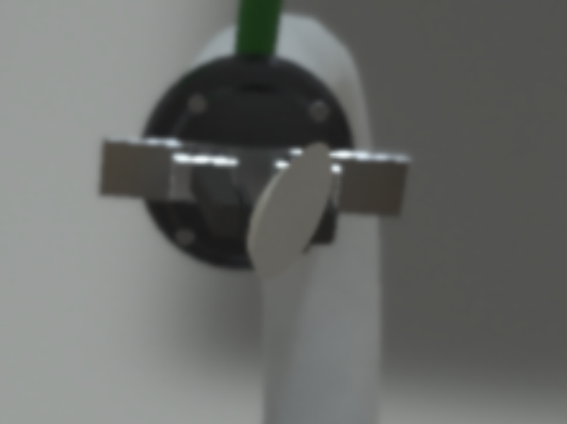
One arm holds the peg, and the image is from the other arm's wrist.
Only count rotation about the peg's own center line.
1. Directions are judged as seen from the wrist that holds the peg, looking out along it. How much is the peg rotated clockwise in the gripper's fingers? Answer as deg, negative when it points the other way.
-18
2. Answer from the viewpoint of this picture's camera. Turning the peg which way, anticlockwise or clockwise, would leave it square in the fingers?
anticlockwise
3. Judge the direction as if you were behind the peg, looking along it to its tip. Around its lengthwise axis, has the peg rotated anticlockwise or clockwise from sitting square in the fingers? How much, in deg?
18° anticlockwise
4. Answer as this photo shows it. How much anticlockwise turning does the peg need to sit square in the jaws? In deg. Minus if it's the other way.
18
